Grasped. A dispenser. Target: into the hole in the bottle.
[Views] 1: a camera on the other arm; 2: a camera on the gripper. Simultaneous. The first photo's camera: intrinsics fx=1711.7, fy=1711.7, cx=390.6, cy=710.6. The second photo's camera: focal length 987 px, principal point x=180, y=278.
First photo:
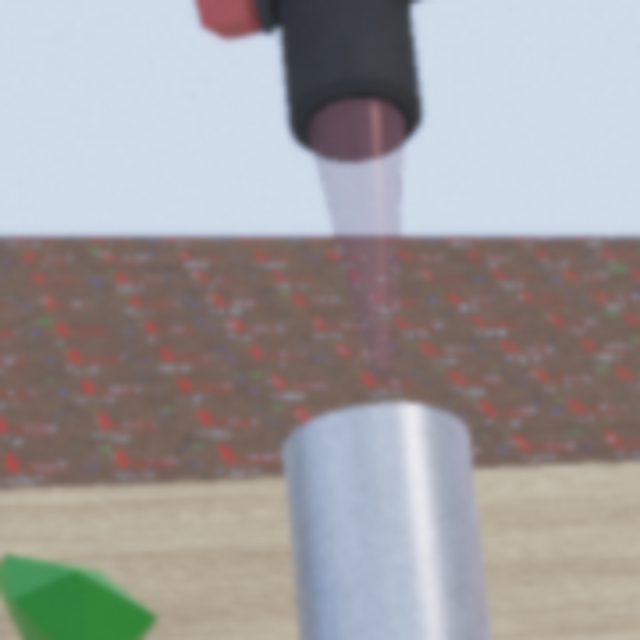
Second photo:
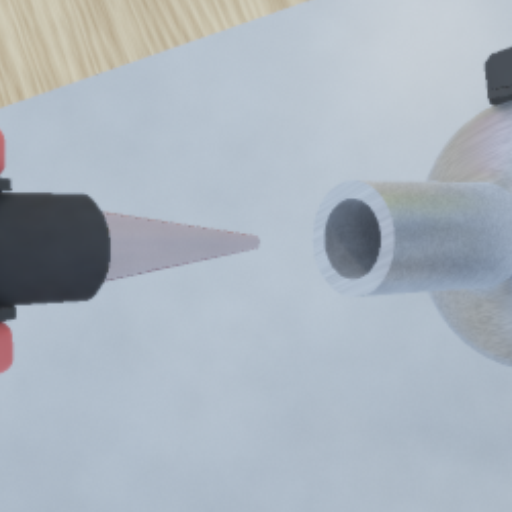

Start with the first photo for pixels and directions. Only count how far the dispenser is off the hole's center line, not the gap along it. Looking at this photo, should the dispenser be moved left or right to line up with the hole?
It should be moved left.
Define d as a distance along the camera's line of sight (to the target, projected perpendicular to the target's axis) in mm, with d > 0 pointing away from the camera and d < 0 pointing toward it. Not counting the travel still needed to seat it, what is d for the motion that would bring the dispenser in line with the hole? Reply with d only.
-8
